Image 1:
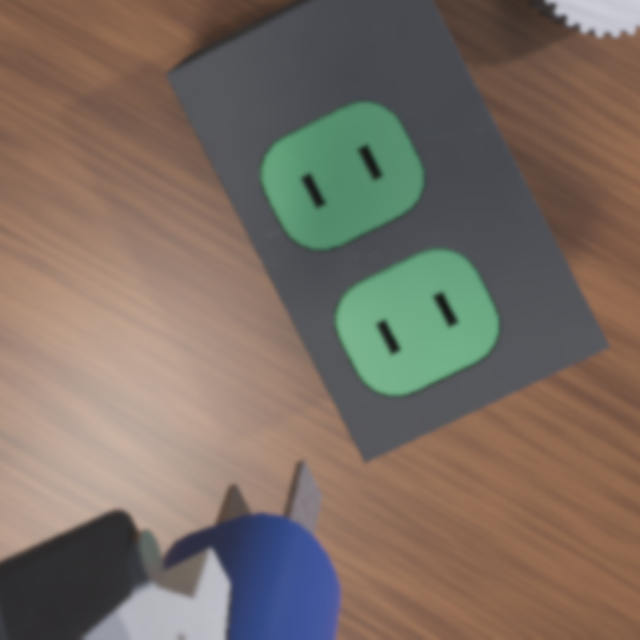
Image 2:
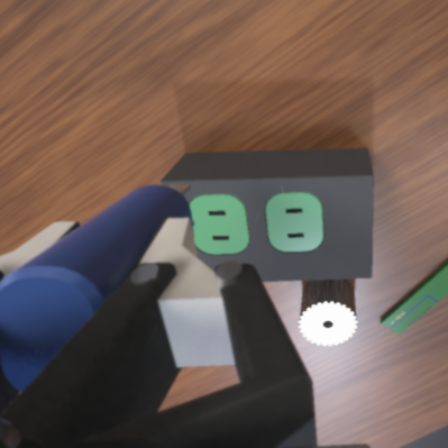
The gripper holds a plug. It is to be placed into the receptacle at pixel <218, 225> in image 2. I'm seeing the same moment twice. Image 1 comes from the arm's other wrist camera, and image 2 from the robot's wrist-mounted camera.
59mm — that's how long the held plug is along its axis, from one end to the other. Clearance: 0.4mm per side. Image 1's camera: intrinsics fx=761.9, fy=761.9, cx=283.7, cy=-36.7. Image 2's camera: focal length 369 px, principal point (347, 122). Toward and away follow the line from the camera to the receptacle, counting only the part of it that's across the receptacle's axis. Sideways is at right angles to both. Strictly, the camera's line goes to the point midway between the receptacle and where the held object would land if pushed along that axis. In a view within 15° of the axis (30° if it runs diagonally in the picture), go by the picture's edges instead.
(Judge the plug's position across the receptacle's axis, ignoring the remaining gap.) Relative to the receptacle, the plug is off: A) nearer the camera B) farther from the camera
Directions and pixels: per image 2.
A

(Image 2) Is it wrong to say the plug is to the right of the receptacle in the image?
Yes

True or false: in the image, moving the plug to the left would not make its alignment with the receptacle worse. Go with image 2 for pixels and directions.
False

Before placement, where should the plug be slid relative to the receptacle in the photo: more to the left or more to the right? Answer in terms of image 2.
It should be slid more to the right.

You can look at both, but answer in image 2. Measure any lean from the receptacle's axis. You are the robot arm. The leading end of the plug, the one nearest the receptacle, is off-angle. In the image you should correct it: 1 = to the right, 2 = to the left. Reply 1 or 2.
2

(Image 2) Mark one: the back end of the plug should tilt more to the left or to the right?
right

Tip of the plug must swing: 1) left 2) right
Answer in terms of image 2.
1

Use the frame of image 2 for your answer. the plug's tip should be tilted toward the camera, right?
yes

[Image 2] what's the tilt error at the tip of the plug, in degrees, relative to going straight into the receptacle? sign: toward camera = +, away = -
-9°

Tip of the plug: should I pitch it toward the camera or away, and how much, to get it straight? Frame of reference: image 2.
Toward, 9°
